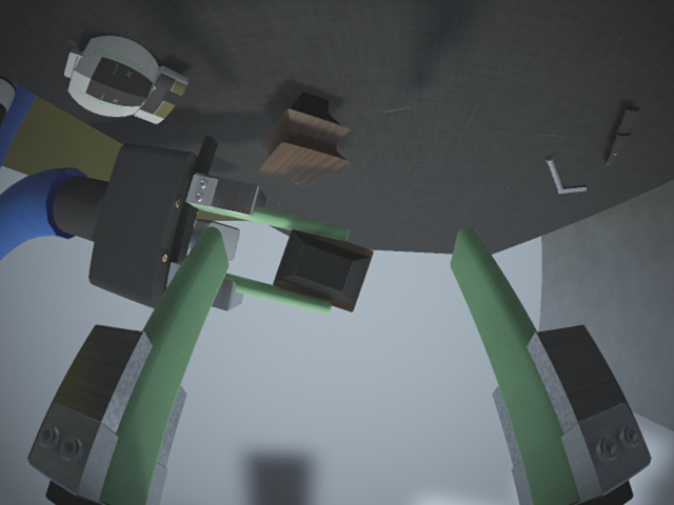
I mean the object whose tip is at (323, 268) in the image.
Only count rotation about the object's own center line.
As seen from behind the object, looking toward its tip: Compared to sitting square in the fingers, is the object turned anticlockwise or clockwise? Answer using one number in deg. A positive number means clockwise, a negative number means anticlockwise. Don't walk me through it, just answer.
-5.9
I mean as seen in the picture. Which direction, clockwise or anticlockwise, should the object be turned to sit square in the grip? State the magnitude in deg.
5.9° anticlockwise
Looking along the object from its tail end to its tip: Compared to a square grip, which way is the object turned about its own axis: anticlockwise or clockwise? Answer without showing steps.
Anticlockwise
